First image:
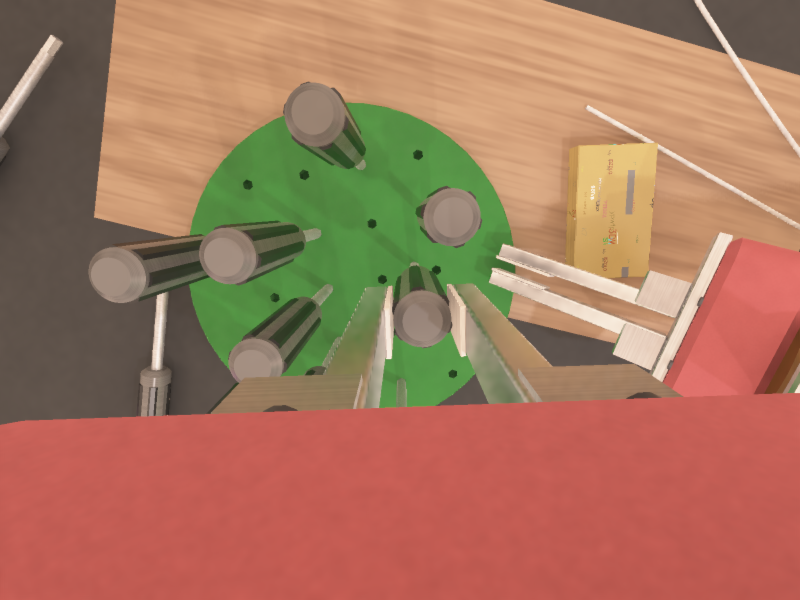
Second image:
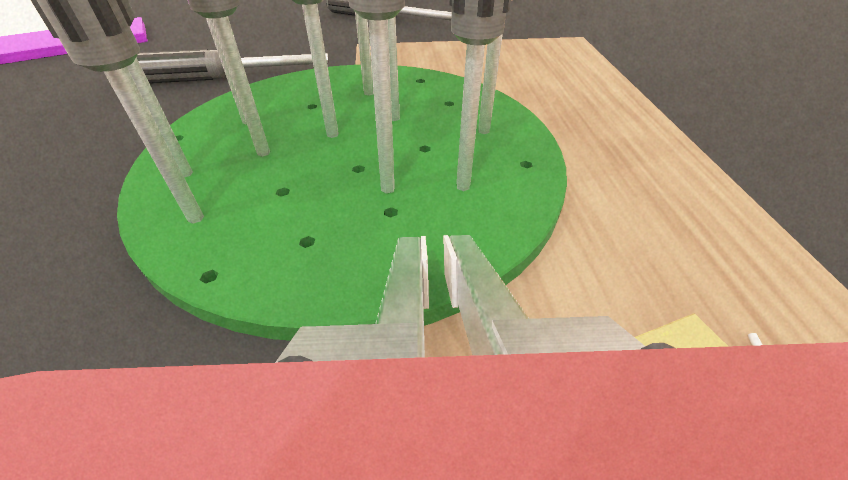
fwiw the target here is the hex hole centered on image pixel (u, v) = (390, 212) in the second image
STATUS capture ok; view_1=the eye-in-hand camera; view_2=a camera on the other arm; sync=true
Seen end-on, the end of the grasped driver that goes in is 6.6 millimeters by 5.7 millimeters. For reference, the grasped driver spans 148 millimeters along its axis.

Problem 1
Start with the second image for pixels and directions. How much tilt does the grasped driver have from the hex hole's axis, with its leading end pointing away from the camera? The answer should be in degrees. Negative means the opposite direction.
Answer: -1
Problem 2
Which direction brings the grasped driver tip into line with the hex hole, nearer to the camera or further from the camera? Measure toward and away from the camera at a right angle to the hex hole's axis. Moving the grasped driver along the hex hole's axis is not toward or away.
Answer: Nearer
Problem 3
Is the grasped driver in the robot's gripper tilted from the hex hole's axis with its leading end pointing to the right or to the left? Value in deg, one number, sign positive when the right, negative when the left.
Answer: -1
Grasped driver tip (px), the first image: (414, 266)
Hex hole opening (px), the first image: (436, 270)
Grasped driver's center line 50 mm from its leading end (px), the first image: (415, 276)
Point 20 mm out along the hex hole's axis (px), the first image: (438, 274)
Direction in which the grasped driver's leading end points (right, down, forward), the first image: [-0.01, -0.17, 0.98]
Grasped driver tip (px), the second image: (387, 189)
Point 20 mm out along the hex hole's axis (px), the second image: (388, 175)
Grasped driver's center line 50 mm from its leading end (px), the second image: (381, 84)
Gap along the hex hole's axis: 0.6 mm
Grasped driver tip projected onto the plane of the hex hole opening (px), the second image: (387, 190)
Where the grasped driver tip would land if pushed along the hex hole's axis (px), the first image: (414, 265)
